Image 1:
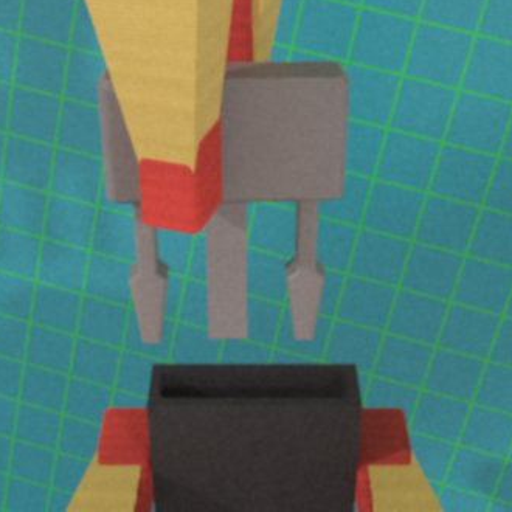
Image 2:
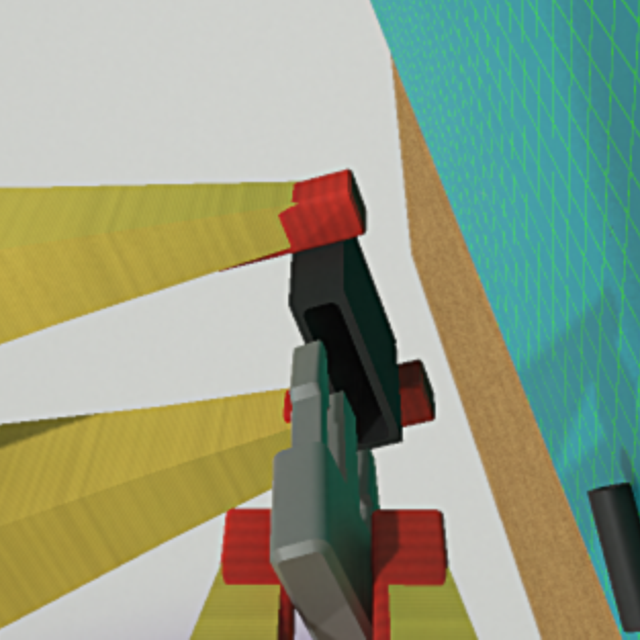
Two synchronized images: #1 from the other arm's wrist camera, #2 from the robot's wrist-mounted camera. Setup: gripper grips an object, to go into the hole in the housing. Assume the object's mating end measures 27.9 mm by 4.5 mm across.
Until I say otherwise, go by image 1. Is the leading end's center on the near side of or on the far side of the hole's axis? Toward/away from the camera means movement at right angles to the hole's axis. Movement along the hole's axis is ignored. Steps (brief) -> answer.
Image 1: leading end at [228, 331], hole at [254, 384]
Image 2: leading end at [335, 406], hole at [347, 376]
Let g be the gap along the axis, d the offset away from image 1's camera, and s the offset to the right in image 1
s ≈ -3.9 mm
In image 1 it looks 7.6 mm out along the axis: 0.73 g + 0.68 d + 0.01 s = 7.6
In image 2 it looks -1.9 mm across the axis (right is positive): 0.95 d + 0.32 s = -1.9
Solving: g = 11.1 mm, d = -0.7 mm
So: near side
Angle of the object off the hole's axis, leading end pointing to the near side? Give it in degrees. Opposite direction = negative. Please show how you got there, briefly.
If it were straight, the object would be seen about 50° from end-on
It's seen about 51° from end-on
Its back end leans 51 - 50 = 1° to the far side, so its leading end points to the near side
So: 1
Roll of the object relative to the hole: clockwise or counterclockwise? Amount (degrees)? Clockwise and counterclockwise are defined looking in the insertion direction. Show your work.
Across its leading end, its midline runs from [143, 333] to [312, 329]
Matched to the hole, that would run from [143, 331] to [312, 331]
So it's rolled about 2° counterclockwise
So: 2° counterclockwise
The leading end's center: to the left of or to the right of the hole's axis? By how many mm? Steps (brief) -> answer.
Leading end at [228, 331], hole at [254, 384]
Gap along the axis ≈ 11.1 mm
Pushed straight in, it lands at [229, 387]
Its miss has a component of 25.4 px left
Scale that way ≈ 6.47 px/mm
Offset = 25.4 / 6.47 = 3.9 mm
So: 3.9 mm left
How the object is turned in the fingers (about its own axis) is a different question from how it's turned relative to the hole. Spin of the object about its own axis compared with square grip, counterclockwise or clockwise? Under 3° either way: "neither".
counterclockwise
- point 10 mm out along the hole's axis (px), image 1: [254, 333]
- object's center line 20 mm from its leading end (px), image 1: [226, 216]
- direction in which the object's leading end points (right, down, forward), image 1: [0.00, 0.90, 0.45]
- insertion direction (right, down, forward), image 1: [0.00, 0.88, 0.47]
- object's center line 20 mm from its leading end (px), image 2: [338, 504]
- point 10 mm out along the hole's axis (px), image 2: [348, 418]
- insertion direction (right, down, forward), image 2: [0.00, -0.49, 0.87]
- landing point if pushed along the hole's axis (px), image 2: [335, 359]
